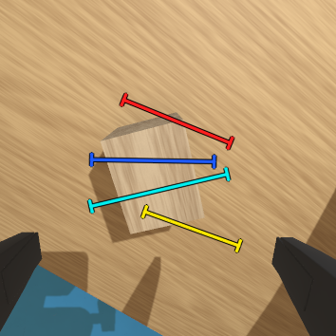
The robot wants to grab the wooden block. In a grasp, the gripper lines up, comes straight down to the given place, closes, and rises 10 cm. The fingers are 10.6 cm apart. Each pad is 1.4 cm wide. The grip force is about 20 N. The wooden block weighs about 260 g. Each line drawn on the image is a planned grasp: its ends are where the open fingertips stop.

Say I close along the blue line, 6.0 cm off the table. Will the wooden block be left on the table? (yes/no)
no
